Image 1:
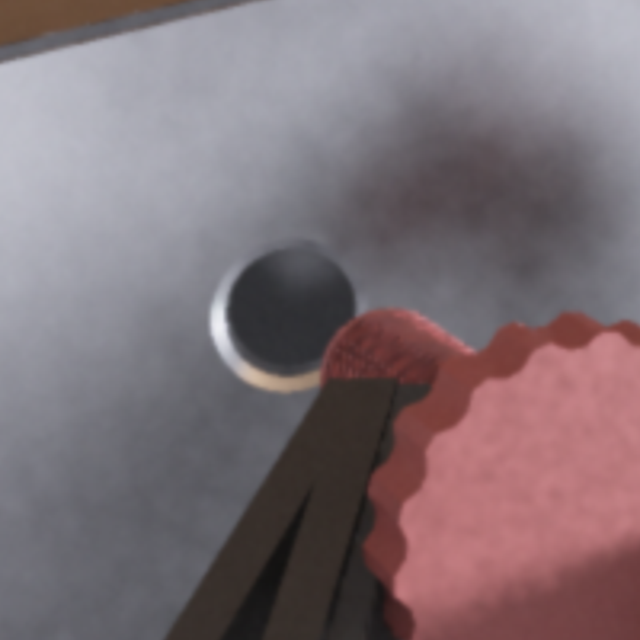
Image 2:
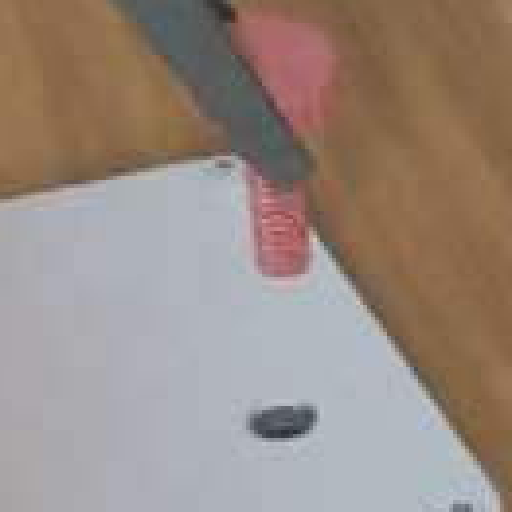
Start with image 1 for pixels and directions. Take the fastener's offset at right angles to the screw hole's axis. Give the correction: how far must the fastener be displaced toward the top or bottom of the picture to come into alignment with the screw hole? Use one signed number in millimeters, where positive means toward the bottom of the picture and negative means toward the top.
+2 mm
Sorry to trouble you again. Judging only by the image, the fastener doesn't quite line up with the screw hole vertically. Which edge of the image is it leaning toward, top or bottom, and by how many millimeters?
Top, 2 mm
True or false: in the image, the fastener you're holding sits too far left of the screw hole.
False
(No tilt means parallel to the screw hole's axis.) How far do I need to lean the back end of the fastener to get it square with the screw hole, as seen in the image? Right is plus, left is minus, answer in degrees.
-16°
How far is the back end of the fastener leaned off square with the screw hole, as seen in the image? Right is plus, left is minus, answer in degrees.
16°
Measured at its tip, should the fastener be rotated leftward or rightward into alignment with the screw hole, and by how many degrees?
Rightward, 16°
